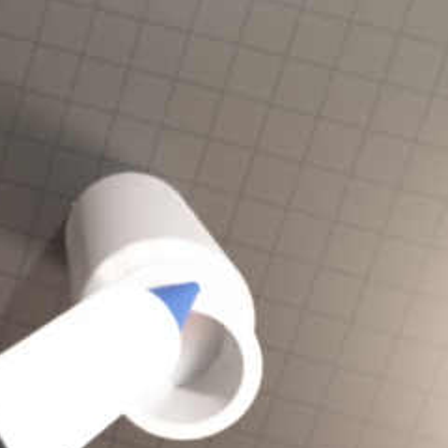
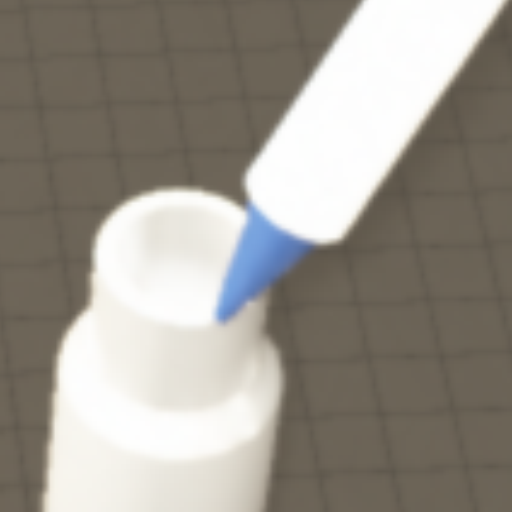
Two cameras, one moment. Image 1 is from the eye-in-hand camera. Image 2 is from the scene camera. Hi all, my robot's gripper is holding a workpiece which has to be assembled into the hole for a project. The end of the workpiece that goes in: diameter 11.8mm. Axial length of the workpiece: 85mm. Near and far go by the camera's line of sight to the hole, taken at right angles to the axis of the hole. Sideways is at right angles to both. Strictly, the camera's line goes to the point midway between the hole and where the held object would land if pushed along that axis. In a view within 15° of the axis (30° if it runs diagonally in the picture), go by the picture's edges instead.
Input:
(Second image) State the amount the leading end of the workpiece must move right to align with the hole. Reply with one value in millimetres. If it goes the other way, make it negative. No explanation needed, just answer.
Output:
-5.6
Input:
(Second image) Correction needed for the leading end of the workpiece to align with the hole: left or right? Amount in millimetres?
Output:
5.6 mm left
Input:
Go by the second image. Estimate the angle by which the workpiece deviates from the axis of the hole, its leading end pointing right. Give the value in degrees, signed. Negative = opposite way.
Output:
-24
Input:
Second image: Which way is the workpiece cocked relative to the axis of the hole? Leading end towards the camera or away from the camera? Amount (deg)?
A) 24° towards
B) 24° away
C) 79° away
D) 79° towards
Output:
A
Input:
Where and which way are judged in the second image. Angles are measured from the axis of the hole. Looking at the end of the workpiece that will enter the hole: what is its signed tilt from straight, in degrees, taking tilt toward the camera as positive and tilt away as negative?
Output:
24°
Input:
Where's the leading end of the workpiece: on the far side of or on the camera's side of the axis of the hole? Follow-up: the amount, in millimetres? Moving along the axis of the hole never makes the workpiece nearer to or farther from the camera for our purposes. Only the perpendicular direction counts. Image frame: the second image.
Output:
12.7 mm to the camera's side
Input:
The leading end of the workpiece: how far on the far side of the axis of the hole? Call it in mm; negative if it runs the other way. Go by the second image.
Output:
-12.7
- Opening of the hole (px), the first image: (182, 367)
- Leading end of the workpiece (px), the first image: (194, 287)
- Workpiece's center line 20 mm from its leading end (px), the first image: (132, 332)
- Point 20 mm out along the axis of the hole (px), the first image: (200, 412)
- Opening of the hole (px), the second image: (185, 254)
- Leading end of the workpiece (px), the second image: (218, 318)
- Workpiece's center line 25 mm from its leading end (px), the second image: (312, 179)
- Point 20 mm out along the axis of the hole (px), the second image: (196, 160)
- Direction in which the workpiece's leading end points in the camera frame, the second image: [-0.46, 0.79, 0.41]
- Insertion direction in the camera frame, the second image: [0.02, 0.69, 0.72]
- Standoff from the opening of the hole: 2.0 mm
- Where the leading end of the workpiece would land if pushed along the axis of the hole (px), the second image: (216, 328)
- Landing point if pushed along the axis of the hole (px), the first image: (192, 283)
